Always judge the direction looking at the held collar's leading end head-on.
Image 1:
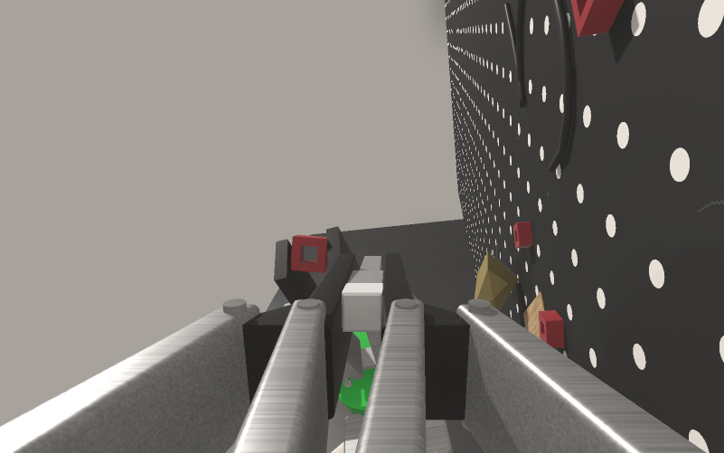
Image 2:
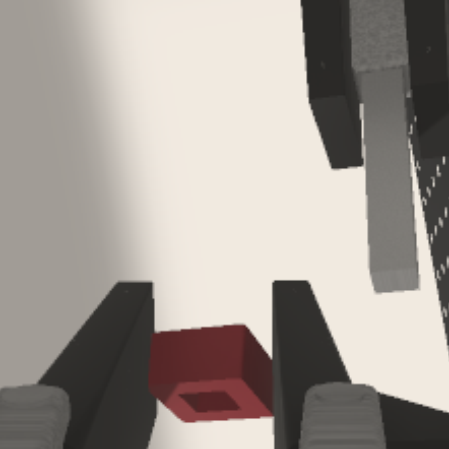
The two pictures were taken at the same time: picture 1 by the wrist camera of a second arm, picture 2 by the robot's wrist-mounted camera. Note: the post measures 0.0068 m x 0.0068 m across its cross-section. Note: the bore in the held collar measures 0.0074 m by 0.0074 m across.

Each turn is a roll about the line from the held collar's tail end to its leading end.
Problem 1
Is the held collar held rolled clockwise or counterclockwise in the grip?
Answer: clockwise
